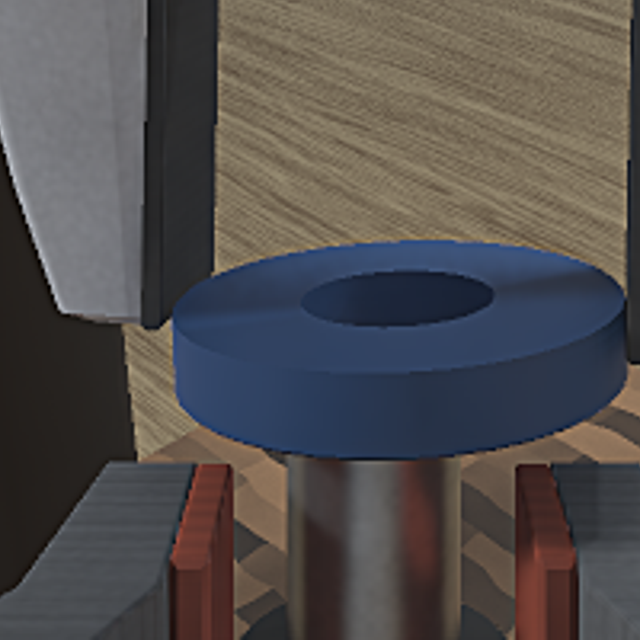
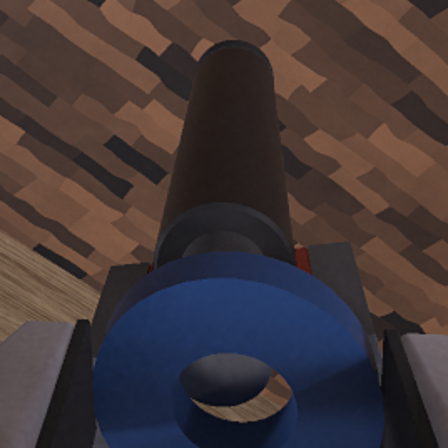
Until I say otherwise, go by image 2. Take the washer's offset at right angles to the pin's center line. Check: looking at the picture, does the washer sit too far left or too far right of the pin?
Too far right
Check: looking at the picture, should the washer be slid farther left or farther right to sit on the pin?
Farther left
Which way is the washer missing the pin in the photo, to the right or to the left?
It's missing it to the right.
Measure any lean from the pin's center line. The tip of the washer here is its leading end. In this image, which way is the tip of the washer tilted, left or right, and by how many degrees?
Right, 2.5 degrees
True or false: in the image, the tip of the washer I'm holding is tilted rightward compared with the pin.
True
